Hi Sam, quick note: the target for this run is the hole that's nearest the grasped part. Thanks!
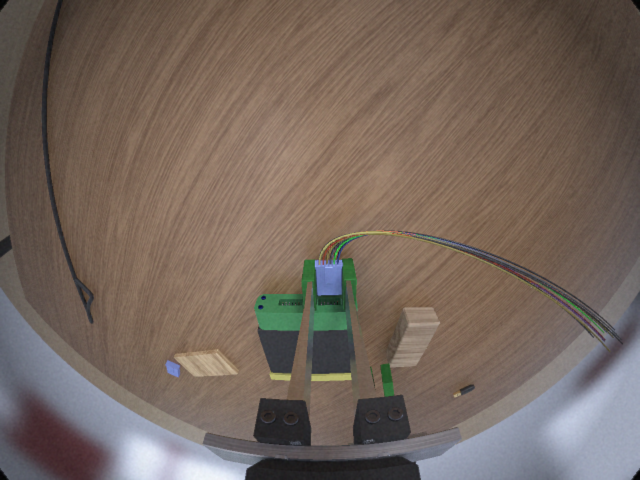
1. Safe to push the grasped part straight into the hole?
Yes. It's lined up and straight, so push it straight in.
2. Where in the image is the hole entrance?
(329, 301)
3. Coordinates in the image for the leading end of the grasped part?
(329, 292)
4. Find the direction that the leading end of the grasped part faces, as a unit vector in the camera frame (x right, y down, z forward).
[0.04, 0.89, 0.46]
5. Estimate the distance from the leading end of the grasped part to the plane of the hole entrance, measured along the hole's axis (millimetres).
9.8 mm
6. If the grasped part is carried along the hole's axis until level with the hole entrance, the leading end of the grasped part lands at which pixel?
(329, 301)
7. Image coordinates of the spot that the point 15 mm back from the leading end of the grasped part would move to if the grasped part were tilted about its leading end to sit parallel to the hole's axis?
(328, 275)
